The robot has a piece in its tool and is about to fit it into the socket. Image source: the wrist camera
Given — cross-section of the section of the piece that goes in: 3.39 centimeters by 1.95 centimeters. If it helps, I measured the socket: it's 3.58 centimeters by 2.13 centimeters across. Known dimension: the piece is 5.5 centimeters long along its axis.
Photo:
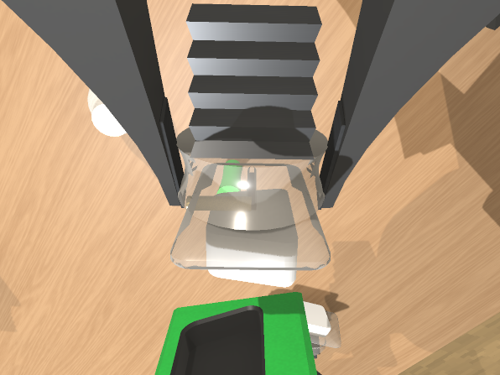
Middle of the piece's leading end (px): (250, 251)
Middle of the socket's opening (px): (219, 352)
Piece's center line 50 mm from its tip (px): (253, 37)
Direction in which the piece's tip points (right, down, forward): [-0.02, 0.96, 0.29]
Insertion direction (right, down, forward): [0.14, 0.95, 0.29]
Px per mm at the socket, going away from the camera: 2.6
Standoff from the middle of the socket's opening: 24.5 mm
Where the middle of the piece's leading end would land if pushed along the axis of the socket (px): (264, 335)
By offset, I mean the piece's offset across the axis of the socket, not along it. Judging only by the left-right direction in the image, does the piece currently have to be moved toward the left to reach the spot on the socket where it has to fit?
Yes
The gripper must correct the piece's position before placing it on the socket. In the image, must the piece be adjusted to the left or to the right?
To the left
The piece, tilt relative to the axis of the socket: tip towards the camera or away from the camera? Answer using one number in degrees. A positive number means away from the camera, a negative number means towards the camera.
2
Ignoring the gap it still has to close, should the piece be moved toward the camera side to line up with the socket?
Yes
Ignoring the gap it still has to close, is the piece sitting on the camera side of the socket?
No
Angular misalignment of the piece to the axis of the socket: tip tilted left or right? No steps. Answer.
Left
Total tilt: 9°
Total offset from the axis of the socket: 12.4 mm
